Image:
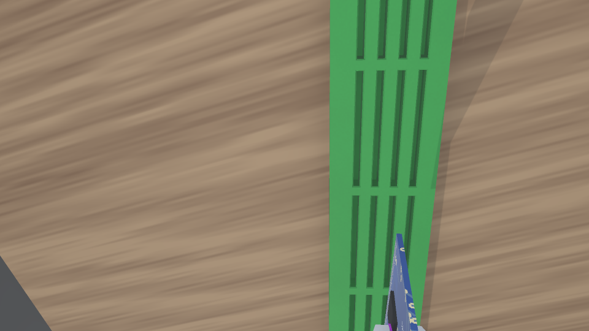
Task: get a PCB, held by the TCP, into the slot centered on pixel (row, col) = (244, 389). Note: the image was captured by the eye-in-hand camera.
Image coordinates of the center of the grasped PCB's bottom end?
(391, 285)
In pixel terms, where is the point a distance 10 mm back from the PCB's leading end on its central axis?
(394, 306)
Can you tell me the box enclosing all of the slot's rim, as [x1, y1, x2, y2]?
[383, 196, 396, 288]
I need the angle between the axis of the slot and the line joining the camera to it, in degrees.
35
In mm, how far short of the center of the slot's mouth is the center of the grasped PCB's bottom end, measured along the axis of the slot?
24 mm
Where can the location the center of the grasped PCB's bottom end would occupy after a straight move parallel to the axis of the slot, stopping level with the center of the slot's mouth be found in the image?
(383, 244)
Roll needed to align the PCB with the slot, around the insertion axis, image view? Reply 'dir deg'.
ccw 3
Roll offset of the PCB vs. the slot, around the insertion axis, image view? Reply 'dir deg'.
cw 3
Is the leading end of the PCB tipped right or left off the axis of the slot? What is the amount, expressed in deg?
4 deg right
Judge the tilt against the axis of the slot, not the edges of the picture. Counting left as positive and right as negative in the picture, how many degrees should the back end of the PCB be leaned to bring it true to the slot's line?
-4°
